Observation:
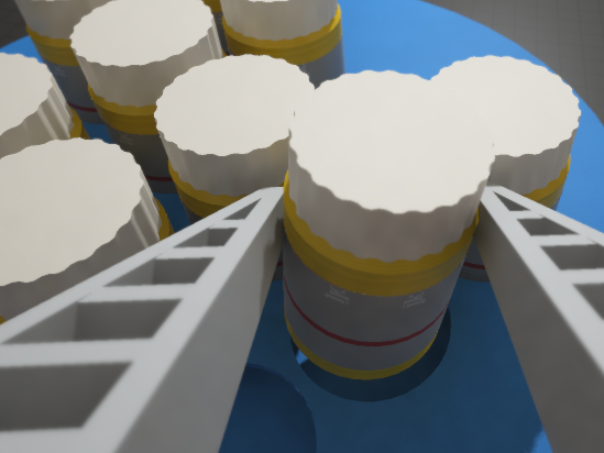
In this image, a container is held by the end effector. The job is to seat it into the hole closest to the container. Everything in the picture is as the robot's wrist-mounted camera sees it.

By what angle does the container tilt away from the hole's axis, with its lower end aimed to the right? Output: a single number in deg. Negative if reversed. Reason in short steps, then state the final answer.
Lower end at (363, 307)
50 mm back along its center line: (390, 151)
If it were straight, that would be at (352, 151)
The difference has a component of 38.0 px to the right
At about 6.02 px/mm, that's 38.0 / 6.02 = 6.3 mm
Its rear end leans asin(6.3 / 50) = 7° that way, so its lower end points to the left
Final answer: -7
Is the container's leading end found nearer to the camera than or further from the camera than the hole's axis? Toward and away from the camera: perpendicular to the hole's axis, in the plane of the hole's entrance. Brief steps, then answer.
Lower end at (363, 307), hole at (371, 320)
Gap along the axis ≈ 3.9 mm
Pushed straight in, it lands at (363, 315)
Its miss has a component of 4.9 px further from the camera
Scale that way ≈ 3.94 px/mm
Offset = 4.9 / 3.94 = 1.2 mm
Final answer: further
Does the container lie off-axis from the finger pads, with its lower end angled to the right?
no
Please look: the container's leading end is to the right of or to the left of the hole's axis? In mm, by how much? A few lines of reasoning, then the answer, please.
Lower end at (363, 307), hole at (371, 320)
Gap along the axis ≈ 3.9 mm
Pushed straight in, it lands at (363, 315)
Its miss has a component of 7.0 px to the left
Scale that way ≈ 4.34 px/mm
Offset = 7.0 / 4.34 = 1.6 mm
Final answer: 1.6 mm left
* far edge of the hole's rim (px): (366, 253)
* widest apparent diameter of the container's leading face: 137 px
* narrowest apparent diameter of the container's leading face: 123 px
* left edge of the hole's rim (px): (290, 326)
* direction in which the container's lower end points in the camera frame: [-0.14, 0.71, 0.69]
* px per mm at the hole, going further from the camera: 4.0
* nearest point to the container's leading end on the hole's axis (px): (370, 311)
